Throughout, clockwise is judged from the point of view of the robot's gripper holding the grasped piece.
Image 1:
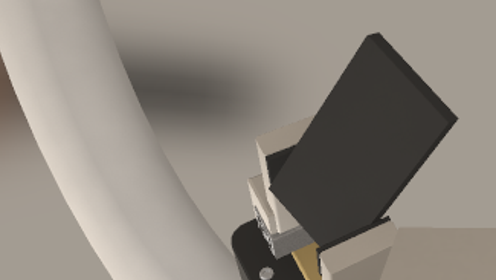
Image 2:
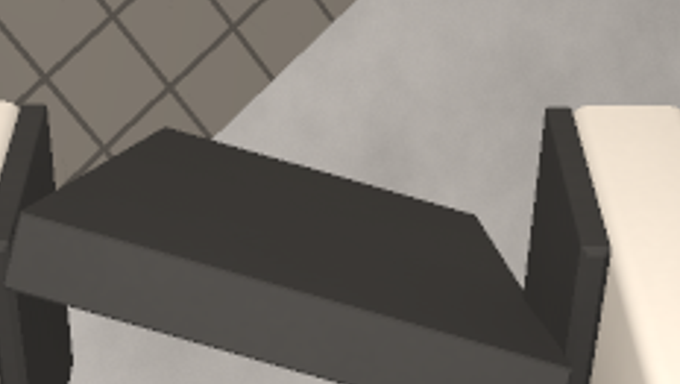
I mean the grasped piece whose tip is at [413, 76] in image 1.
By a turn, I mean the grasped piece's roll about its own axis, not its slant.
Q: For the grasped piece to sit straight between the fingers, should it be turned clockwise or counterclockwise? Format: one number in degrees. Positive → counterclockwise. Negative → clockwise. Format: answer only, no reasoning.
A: 15
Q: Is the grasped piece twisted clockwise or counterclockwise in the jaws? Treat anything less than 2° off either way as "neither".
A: clockwise
